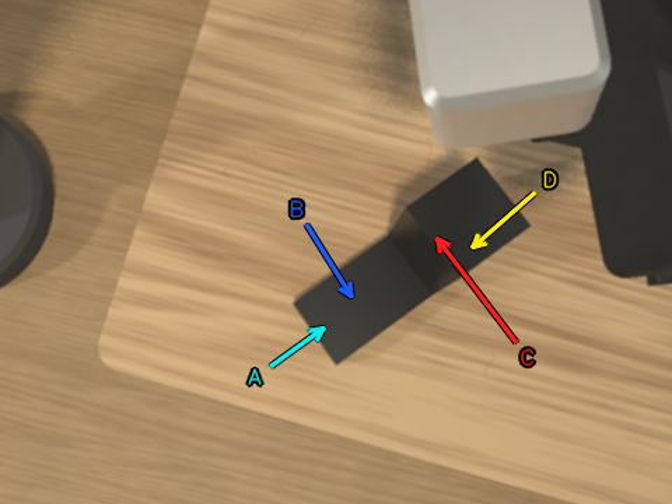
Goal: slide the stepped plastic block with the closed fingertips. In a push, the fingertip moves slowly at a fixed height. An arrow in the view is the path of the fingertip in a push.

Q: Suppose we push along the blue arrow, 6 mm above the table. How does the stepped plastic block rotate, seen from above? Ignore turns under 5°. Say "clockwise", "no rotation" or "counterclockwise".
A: counterclockwise
